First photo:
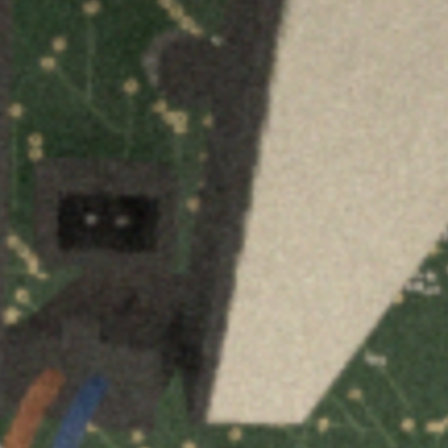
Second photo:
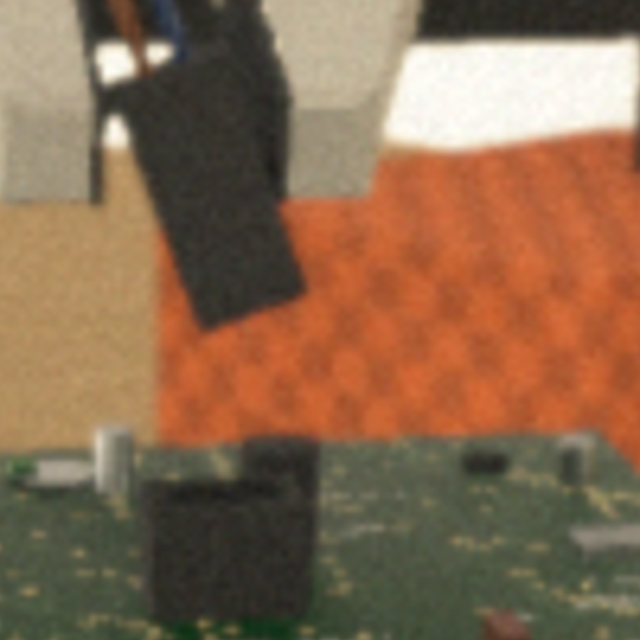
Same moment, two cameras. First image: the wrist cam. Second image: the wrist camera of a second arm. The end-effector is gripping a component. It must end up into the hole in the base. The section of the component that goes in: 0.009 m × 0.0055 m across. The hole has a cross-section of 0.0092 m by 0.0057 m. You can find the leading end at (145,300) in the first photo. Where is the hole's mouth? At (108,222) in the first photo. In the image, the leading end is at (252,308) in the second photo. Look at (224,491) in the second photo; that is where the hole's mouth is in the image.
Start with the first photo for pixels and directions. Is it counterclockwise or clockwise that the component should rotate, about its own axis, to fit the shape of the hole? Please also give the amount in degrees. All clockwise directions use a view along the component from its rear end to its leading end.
0.0°
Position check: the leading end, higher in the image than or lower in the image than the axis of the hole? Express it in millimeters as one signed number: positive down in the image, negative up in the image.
3.0
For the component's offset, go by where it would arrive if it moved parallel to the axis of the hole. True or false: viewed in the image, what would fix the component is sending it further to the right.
False
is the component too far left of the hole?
no
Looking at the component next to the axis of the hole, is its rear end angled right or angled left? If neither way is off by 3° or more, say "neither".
left
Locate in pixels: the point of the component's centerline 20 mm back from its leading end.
(76,380)
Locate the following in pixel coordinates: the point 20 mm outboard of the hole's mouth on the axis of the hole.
(133,278)
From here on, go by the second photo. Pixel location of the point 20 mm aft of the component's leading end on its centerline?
(165,71)
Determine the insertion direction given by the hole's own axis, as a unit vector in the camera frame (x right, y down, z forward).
[-0.02, 0.98, 0.19]
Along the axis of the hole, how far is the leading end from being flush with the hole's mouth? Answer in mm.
15.6 mm
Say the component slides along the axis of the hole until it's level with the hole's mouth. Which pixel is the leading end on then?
(250,501)
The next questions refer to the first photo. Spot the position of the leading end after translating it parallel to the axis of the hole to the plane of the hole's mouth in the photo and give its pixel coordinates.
(124,254)
